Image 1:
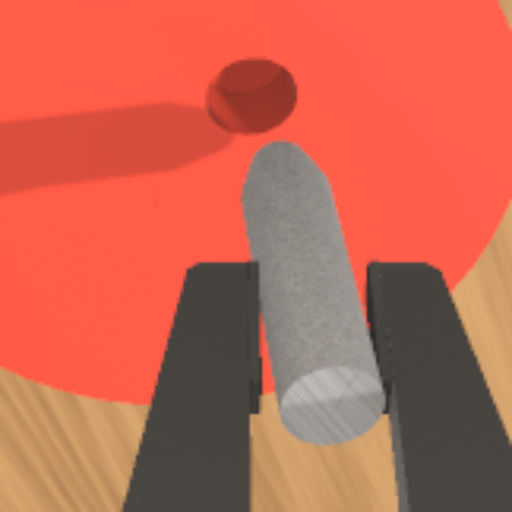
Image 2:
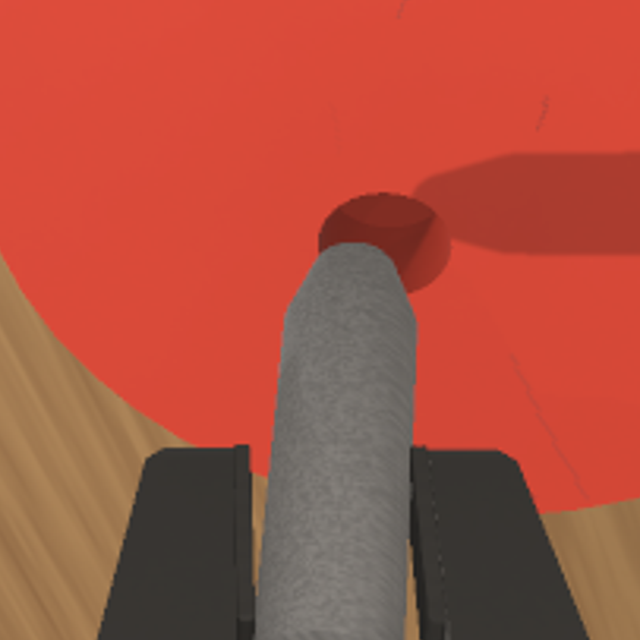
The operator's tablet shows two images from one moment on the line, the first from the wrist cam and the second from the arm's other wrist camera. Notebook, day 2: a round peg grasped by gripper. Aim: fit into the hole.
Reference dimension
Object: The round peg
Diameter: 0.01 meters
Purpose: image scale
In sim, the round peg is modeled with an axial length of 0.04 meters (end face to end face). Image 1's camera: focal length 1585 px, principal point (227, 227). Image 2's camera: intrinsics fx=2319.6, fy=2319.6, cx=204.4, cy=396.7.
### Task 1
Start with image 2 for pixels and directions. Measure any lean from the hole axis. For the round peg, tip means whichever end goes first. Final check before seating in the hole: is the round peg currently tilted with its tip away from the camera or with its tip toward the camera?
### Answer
It is tilted with its tip 2° toward the camera.
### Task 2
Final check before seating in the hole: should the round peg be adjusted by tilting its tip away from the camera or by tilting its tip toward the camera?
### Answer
It should be adjusted by tilting its tip 2° away from the camera.
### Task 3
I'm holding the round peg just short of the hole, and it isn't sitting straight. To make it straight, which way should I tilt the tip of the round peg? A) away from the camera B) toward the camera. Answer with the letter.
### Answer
A
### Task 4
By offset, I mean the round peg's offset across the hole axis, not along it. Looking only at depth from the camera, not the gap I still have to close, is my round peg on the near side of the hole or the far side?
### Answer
It's on the near side.
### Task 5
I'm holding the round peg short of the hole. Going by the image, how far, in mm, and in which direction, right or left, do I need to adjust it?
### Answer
2.2 mm, right
